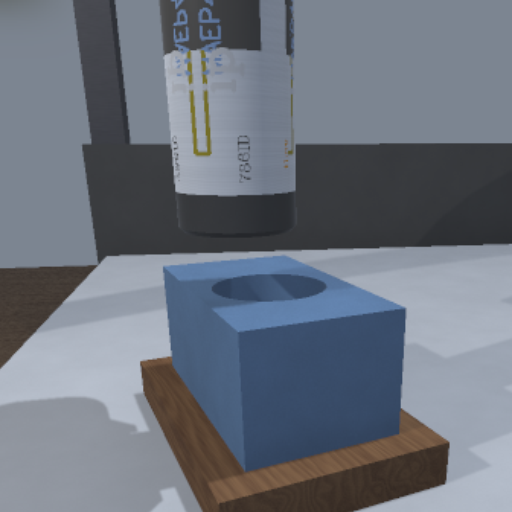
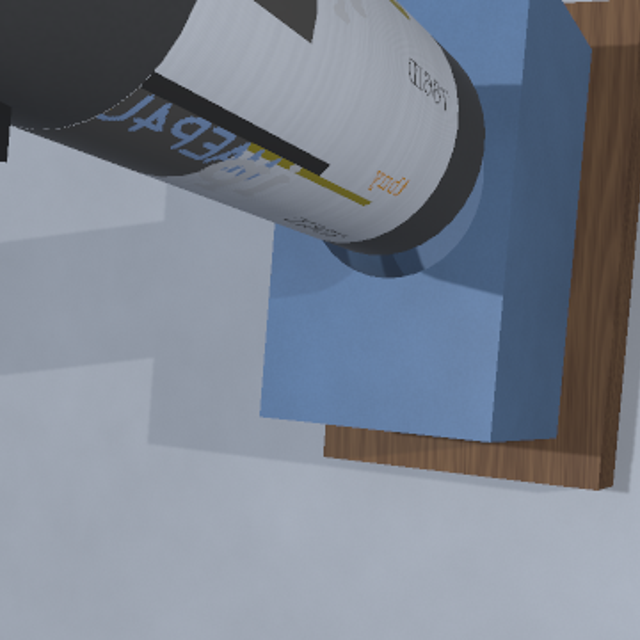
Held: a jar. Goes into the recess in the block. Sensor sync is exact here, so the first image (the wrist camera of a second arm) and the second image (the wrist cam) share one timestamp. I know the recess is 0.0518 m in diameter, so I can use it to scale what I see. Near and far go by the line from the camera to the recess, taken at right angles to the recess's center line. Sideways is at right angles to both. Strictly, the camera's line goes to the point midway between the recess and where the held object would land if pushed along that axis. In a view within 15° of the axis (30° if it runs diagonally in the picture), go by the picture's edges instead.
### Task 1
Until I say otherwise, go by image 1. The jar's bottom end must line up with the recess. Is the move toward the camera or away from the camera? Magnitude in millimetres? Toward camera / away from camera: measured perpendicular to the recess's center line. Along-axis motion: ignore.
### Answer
away, 4 mm
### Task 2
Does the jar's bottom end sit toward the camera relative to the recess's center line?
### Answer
yes
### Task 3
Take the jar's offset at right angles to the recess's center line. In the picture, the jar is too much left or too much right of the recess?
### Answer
Too much left
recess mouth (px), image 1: x=269, y=286
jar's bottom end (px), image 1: x=238, y=229
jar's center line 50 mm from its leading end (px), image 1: x=232, y=100
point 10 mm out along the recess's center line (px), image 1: x=268, y=264
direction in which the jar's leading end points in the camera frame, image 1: [0.00, 0.93, 0.36]
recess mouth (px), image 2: x=392, y=179
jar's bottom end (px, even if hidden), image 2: x=388, y=148
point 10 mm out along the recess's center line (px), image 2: x=373, y=168
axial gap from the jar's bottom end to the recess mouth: 26 mm
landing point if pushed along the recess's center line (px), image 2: x=438, y=181
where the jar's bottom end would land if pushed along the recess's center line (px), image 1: x=241, y=289
